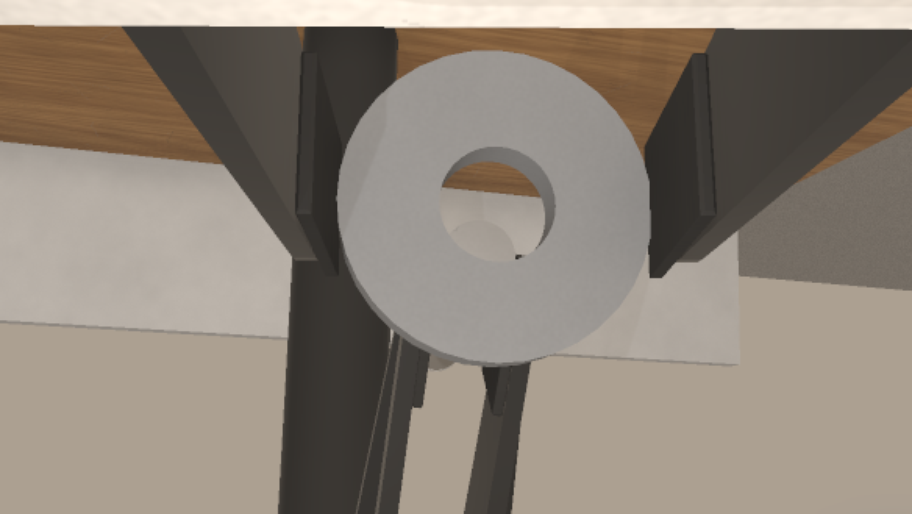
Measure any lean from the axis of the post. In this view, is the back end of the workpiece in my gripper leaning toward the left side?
No
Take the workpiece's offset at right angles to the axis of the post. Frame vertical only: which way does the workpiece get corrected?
Toward the bottom
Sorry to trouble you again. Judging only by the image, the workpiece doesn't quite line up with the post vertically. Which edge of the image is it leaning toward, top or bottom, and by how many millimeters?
Top, 3 mm
